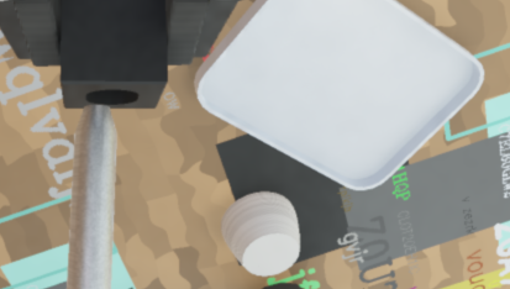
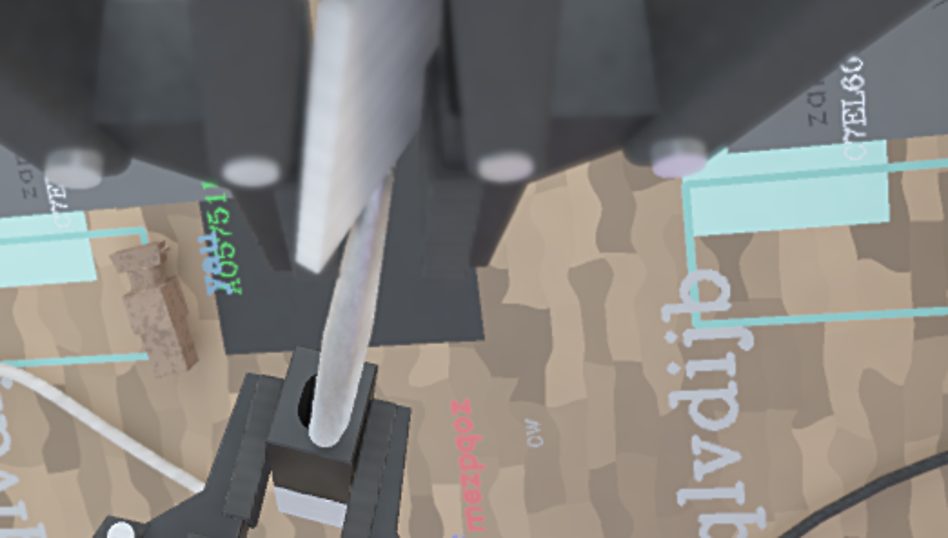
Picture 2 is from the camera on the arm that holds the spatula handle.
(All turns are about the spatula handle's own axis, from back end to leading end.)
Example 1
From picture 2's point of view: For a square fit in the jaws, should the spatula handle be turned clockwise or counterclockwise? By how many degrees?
31° counterclockwise

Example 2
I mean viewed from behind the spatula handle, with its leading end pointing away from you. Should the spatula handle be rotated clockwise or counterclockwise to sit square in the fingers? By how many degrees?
31° counterclockwise

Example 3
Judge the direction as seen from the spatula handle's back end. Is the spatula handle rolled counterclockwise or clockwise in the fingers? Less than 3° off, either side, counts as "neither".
Clockwise

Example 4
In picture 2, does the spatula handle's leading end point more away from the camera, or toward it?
Away

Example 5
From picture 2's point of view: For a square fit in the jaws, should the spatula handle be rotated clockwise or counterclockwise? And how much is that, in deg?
31° counterclockwise
